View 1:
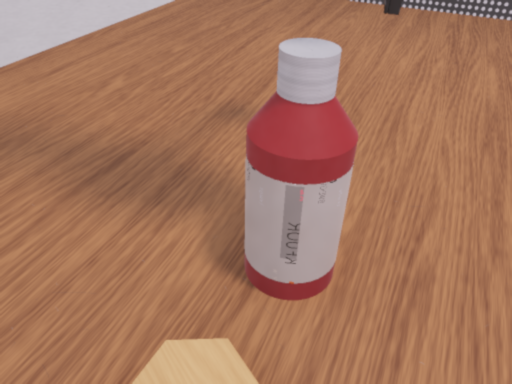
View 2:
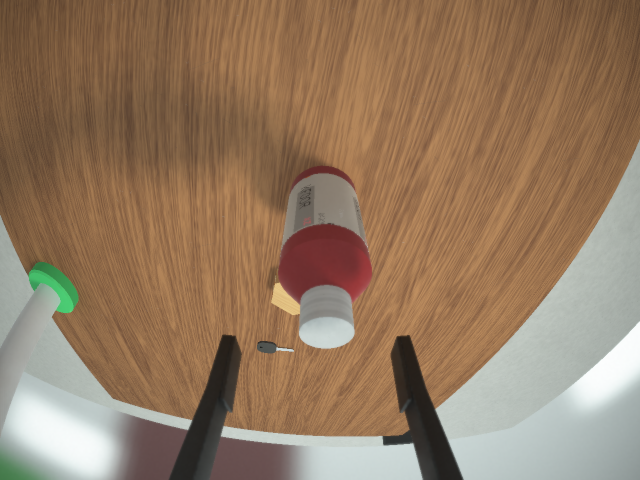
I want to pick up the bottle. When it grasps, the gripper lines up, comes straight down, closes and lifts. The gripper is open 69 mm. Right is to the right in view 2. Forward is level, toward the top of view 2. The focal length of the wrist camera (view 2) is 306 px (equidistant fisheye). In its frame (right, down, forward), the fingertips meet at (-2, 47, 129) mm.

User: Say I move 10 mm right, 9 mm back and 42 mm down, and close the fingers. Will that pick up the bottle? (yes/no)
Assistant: yes
